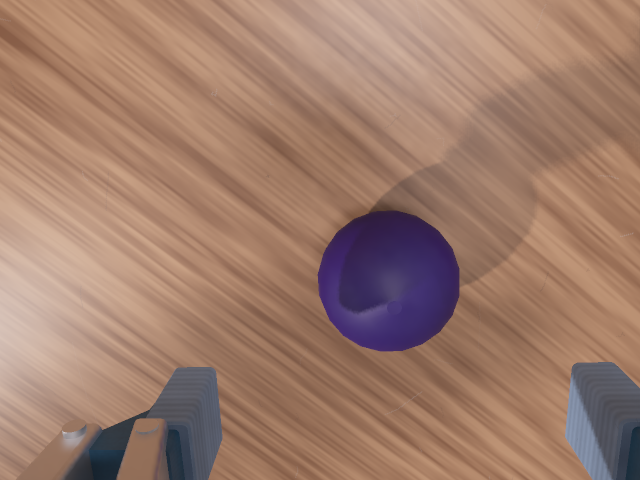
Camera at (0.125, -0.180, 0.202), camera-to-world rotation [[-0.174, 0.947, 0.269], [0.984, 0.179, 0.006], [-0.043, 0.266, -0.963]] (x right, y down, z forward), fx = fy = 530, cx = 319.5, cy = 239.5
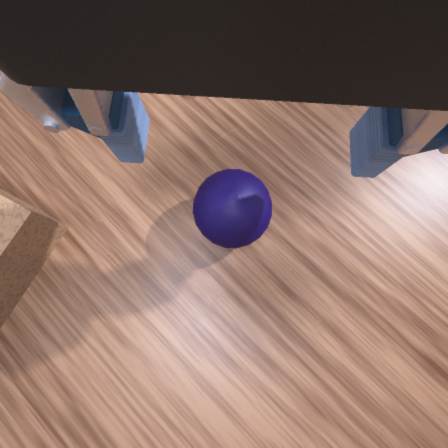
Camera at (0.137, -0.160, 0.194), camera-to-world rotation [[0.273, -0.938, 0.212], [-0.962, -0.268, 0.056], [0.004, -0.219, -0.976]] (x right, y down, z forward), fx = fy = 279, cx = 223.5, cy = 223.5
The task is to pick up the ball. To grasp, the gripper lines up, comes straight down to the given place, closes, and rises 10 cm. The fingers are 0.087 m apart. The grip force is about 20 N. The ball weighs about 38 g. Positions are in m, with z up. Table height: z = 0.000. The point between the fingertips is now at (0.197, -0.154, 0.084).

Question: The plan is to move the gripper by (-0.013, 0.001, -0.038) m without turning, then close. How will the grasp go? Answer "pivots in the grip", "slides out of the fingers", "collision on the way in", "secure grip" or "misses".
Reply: slides out of the fingers

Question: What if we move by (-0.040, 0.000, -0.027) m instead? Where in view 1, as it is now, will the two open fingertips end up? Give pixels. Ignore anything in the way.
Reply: (258, 230) and (571, 222)

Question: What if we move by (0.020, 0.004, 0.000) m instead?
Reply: (225, 473) and (558, 472)

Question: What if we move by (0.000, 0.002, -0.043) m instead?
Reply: (255, 332) and (520, 328)

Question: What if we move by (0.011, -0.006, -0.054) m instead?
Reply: (232, 343) and (477, 339)
